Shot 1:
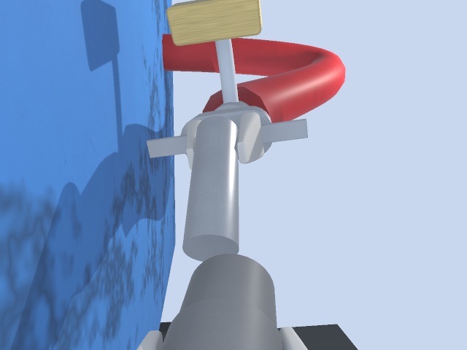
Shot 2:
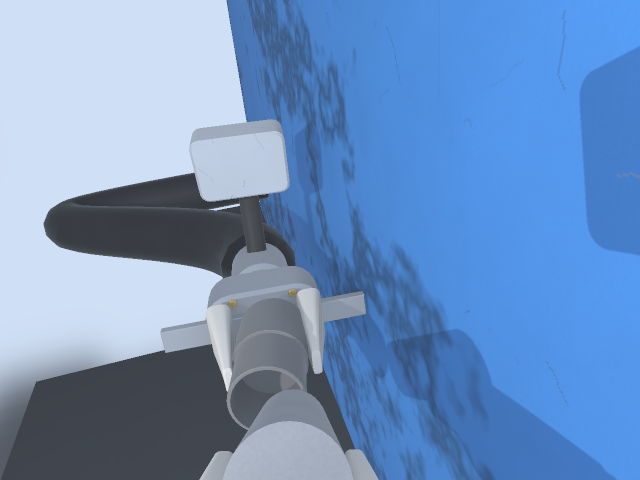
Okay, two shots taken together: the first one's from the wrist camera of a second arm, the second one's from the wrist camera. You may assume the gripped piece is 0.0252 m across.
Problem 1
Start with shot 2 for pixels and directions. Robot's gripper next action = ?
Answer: Swing the gripped piece's tail end 31° away from the viewer, pivoting on its tip. Shift the gripped piece 10.1 mm to the left and 6.7 mm away from the viewer. Then guide it straight in.
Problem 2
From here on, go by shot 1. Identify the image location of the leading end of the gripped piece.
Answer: (210, 249)
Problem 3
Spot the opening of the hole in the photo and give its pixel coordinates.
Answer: (231, 290)
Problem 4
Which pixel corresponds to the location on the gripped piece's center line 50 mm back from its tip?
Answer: (215, 167)
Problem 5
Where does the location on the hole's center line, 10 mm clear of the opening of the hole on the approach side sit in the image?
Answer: (233, 275)
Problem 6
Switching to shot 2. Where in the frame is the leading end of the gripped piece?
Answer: (292, 426)
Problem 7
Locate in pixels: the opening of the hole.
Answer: (267, 401)
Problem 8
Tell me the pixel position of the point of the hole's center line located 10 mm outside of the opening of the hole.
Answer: (265, 418)
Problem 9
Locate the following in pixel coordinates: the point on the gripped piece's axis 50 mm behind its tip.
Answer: (290, 457)
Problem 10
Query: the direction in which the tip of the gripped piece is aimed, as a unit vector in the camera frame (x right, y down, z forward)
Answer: [-0.05, 0.24, 0.97]
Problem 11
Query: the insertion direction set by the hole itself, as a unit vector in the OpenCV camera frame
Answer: [-0.05, -0.30, 0.95]
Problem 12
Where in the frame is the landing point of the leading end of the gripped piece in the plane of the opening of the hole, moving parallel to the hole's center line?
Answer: (292, 388)
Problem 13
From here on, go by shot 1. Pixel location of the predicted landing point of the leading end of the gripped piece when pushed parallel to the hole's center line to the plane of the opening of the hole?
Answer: (202, 278)
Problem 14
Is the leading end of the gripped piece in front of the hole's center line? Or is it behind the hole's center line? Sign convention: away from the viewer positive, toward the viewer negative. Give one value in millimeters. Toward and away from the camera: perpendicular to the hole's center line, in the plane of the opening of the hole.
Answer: -2.6
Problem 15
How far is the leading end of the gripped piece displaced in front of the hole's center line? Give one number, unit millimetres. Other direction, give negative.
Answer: 2.6
